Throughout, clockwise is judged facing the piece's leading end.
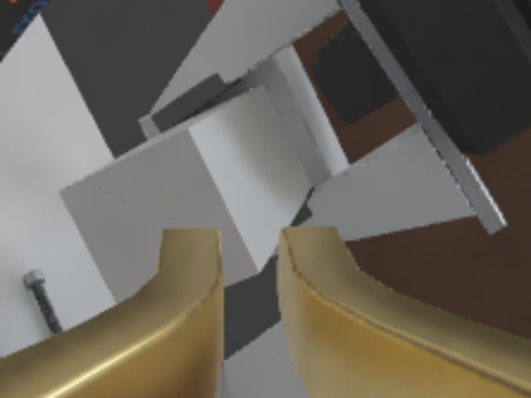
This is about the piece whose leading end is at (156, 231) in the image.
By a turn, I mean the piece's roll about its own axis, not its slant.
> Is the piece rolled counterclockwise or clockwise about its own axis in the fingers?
Clockwise
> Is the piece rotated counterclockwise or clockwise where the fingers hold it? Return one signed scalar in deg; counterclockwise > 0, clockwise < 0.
-9
